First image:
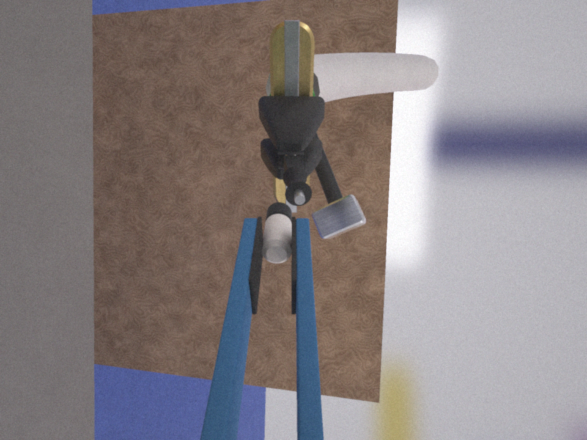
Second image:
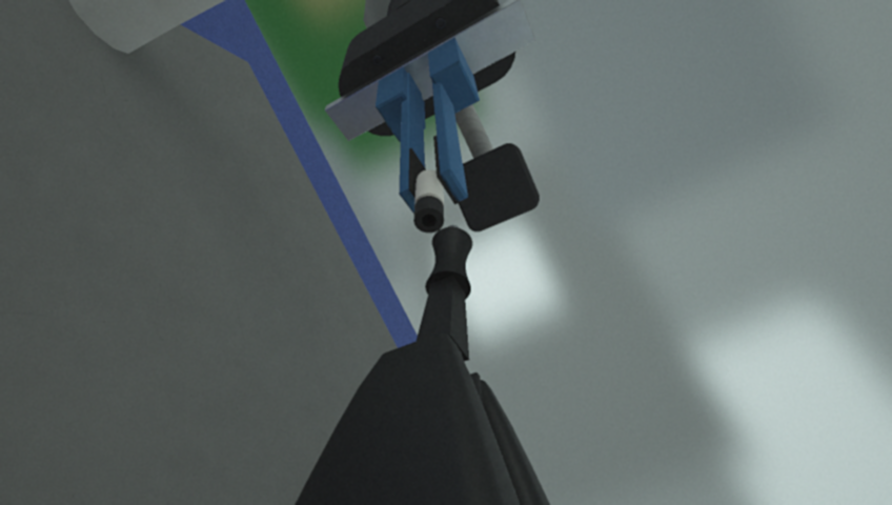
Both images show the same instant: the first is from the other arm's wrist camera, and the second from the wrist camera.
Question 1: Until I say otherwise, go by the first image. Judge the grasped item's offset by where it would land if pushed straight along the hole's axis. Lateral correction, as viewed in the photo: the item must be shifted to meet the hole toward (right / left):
Left
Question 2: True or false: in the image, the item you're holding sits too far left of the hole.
False
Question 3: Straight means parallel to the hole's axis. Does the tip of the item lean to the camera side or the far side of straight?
It leans to the camera side, by 2°.
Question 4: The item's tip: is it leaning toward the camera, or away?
toward
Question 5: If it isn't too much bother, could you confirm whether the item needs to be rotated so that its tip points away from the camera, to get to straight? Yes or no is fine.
Yes
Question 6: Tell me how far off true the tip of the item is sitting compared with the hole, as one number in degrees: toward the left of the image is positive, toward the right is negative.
-4°
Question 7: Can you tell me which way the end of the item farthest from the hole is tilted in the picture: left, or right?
Left
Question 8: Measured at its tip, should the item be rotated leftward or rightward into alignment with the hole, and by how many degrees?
Leftward, 4°
